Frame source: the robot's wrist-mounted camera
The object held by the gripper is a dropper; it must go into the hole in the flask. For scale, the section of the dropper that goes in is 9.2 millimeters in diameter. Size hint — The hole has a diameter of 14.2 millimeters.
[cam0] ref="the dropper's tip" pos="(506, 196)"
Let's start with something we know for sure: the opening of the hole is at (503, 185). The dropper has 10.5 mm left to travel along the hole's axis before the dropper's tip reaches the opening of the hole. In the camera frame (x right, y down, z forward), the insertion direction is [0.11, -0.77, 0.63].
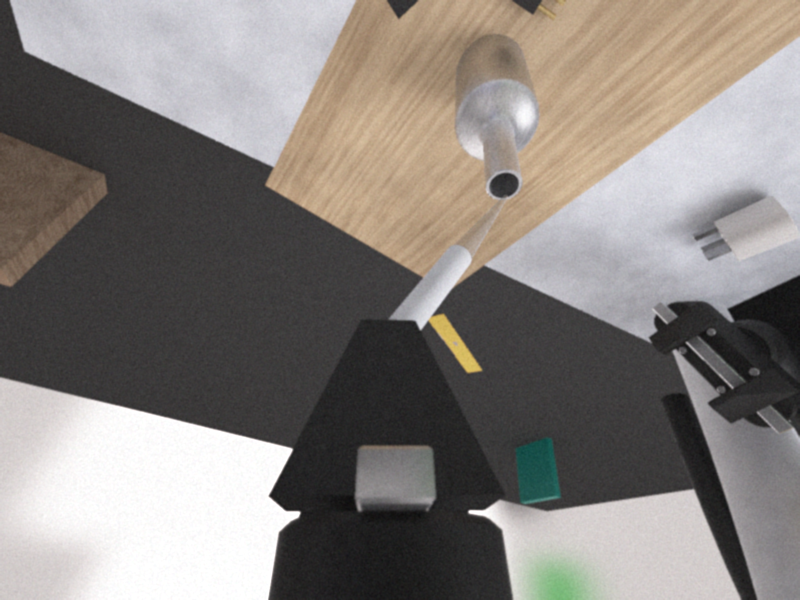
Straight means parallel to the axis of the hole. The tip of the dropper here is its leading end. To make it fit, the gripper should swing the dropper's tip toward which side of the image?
Left
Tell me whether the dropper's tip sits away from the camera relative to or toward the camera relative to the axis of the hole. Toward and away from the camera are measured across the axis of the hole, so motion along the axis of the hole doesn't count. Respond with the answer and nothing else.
toward
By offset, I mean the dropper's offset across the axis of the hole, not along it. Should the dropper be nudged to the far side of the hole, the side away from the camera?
Yes
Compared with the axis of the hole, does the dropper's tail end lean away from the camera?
no
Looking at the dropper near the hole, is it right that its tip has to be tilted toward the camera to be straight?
Yes
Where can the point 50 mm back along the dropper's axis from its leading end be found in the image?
(459, 256)
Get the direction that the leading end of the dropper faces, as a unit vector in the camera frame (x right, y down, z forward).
[0.53, -0.62, 0.58]
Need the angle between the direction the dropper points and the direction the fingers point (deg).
33°
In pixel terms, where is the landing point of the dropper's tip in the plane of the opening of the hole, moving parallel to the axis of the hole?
(504, 183)
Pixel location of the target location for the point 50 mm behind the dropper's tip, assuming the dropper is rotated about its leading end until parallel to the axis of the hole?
(516, 275)
